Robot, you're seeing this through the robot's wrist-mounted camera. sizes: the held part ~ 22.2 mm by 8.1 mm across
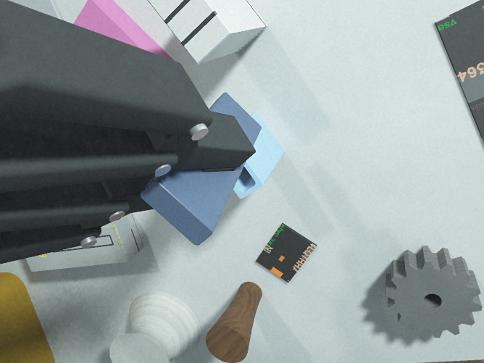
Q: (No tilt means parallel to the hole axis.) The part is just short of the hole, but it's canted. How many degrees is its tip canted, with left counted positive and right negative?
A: +4°

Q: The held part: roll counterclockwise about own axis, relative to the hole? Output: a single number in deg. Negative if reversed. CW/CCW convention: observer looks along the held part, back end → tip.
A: 8

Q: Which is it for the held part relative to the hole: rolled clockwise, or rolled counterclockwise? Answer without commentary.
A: counterclockwise

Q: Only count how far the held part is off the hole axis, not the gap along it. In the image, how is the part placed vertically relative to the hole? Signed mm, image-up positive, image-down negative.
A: +26 mm

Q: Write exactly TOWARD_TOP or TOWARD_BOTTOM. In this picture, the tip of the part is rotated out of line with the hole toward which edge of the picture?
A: TOWARD_TOP

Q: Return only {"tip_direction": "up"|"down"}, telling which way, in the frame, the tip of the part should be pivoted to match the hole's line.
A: {"tip_direction": "down"}

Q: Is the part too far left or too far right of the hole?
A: right

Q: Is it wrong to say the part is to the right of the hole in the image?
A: No

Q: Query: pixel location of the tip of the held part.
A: [238, 115]

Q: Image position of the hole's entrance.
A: [234, 168]

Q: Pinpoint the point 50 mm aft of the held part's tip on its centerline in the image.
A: [205, 167]

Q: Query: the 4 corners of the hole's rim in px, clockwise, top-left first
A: [211, 152], [226, 142], [257, 184], [241, 193]

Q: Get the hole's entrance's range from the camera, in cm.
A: 20.6 cm

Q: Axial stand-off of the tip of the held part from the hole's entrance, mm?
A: 4 mm

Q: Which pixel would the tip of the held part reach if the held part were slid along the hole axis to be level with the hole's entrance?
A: [240, 113]

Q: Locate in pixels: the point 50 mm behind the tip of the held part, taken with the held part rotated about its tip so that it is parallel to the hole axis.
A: [194, 149]
